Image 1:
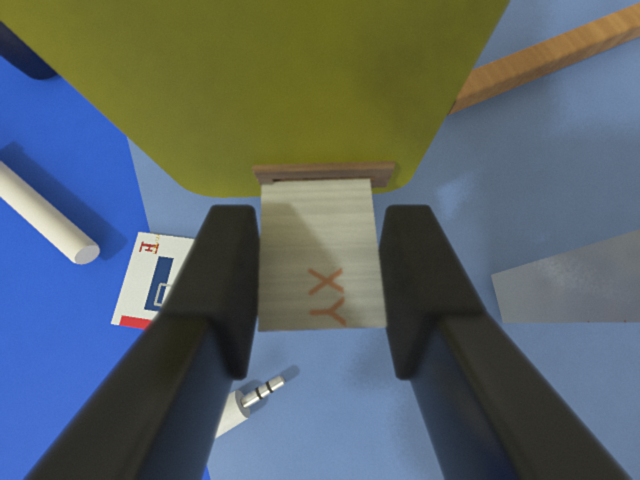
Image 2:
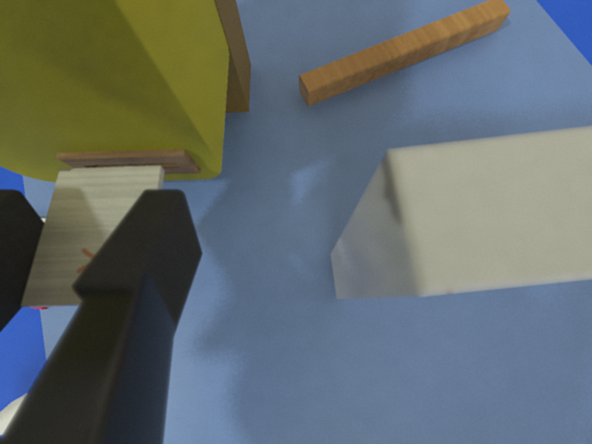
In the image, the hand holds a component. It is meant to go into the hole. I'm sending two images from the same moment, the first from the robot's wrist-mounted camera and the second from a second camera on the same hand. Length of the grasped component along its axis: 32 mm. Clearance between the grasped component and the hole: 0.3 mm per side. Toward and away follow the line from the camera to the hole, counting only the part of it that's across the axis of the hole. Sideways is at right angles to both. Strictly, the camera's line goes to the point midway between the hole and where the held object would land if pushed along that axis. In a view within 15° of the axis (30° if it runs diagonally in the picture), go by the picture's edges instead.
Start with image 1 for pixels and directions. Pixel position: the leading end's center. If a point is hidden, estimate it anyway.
[315, 182]
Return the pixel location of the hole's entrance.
[323, 180]
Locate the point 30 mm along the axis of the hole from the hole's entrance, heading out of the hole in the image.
[324, 307]
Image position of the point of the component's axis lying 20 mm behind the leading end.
[319, 268]
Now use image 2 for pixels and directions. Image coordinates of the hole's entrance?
[132, 166]
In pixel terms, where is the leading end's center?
[113, 169]
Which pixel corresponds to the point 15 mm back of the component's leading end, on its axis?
[101, 226]
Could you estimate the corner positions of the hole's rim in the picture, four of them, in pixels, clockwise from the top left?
[82, 165], [175, 163], [180, 167], [90, 170]
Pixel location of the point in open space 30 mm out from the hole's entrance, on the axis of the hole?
[113, 284]
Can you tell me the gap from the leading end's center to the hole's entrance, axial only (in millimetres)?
2.8
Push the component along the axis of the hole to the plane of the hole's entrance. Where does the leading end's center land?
[115, 158]
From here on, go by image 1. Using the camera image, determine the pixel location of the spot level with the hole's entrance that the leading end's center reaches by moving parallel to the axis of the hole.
[315, 171]
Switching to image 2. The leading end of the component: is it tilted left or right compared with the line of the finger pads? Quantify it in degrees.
2° left
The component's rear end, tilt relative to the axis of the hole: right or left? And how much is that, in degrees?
1° left
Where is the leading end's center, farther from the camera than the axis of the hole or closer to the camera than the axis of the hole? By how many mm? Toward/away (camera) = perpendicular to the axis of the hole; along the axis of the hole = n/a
2.4 mm closer
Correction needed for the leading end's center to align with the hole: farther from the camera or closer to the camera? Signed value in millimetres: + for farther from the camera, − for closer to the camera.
2.4
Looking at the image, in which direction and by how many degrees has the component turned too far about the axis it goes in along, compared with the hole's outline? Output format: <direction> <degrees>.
clockwise 3
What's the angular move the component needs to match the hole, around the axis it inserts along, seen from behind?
3 degrees counterclockwise
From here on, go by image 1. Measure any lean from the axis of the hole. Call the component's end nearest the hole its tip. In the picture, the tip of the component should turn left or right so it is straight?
right
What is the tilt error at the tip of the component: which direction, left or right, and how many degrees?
Left, 2°
